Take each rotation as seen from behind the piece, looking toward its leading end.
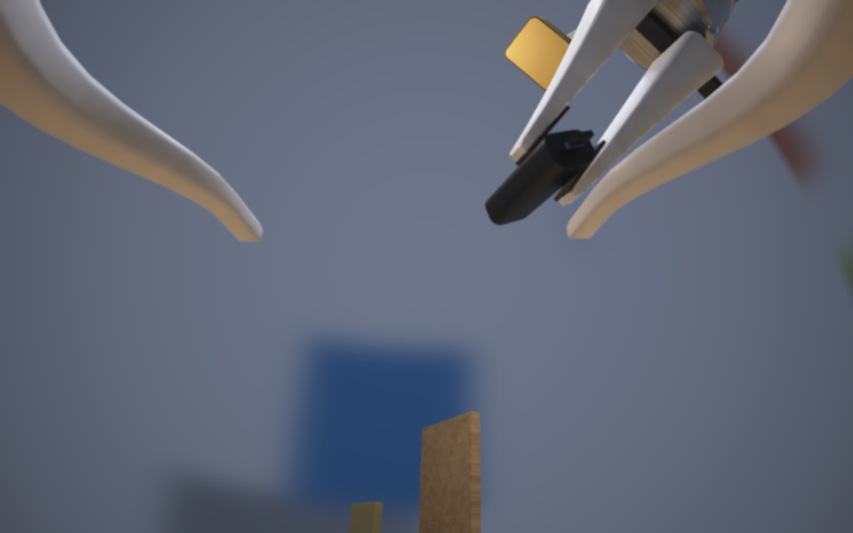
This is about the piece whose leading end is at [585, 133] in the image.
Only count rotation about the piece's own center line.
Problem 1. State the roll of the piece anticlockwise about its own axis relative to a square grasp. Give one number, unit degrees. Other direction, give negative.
30
